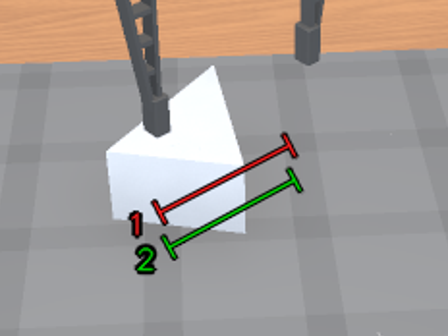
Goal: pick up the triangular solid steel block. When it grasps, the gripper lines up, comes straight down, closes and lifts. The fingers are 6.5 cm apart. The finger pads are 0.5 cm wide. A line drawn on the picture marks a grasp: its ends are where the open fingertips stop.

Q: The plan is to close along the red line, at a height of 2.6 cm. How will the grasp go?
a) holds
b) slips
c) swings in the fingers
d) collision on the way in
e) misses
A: b
